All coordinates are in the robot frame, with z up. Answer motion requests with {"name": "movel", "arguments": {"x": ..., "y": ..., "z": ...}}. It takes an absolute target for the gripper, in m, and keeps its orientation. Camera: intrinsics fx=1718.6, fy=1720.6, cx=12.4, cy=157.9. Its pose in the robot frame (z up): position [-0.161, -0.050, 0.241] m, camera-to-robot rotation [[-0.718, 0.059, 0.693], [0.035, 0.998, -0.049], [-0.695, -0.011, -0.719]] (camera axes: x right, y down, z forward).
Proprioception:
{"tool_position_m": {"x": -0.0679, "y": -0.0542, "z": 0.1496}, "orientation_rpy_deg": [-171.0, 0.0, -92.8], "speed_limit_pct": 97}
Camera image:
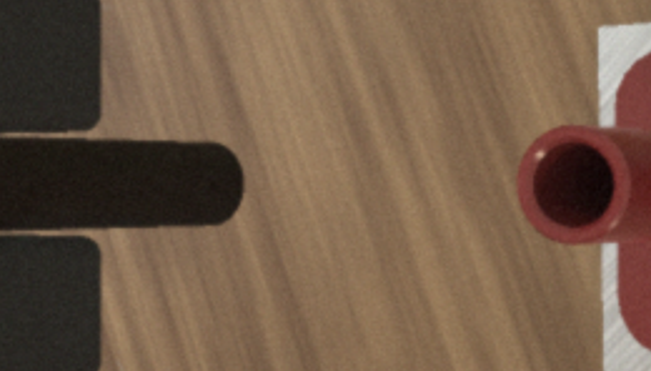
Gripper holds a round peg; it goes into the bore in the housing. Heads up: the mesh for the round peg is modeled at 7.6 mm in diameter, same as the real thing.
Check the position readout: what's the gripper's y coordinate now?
-0.0542
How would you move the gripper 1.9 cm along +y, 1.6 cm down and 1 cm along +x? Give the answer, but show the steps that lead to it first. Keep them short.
Now at {"x": -0.0679, "y": -0.0542, "z": 0.1496}
Move by {"x": 0.0100, "y": 0.0190, "z": -0.0160}
x: -0.0679 + 0.0100 = -0.0579
y: -0.0542 + 0.0190 = -0.0352
z: 0.1496 - 0.0160 = 0.1336
So: {"name": "movel", "arguments": {"x": -0.0579, "y": -0.0352, "z": 0.1336}}
